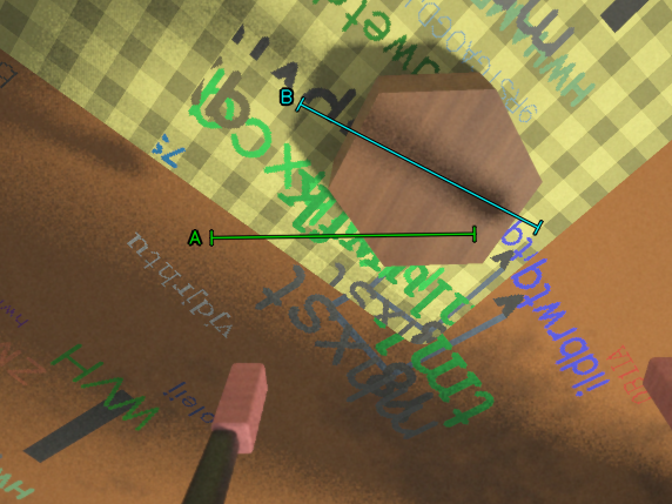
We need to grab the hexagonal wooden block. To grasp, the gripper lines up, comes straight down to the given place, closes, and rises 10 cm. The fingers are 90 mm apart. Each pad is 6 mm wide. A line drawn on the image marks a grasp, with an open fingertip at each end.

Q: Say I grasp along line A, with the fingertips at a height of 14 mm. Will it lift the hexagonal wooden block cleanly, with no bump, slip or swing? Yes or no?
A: No
